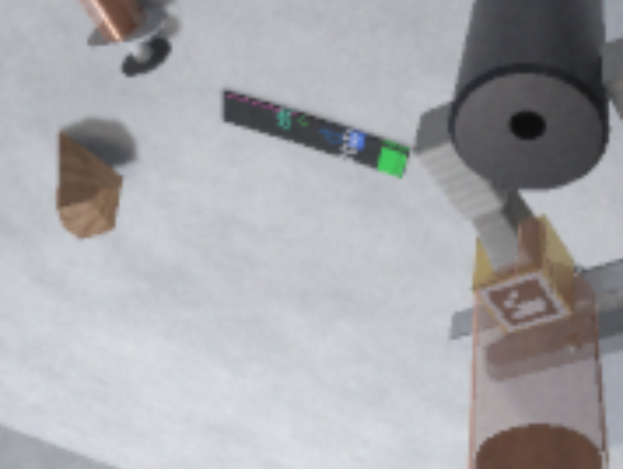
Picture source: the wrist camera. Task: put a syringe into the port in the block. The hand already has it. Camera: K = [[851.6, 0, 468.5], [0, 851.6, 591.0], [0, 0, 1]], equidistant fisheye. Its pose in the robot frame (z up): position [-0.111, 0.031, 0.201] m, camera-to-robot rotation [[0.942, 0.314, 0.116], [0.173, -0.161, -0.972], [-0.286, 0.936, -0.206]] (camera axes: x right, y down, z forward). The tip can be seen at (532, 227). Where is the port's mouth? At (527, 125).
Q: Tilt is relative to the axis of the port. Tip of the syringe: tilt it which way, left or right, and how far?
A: 4° to the right

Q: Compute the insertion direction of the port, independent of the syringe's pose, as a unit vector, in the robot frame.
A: [-0.15, -0.25, -0.96]

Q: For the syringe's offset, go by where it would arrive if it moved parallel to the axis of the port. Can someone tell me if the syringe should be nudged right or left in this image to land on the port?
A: It should be nudged left.

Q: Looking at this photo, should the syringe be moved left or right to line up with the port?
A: It should be moved left.

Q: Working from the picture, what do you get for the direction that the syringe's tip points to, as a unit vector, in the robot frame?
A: [-0.20, -0.30, -0.93]

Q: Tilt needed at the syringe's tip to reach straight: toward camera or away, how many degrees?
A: Toward, 2°

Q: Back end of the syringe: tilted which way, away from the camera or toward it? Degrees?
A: Toward the camera, 2°
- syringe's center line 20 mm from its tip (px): (535, 320)
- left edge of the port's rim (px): (508, 124)
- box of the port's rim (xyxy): [508, 110, 546, 140]
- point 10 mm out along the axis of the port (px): (524, 158)
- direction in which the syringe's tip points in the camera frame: [0.03, -0.89, 0.46]
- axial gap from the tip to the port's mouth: 27.4 mm
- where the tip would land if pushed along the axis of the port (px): (539, 127)
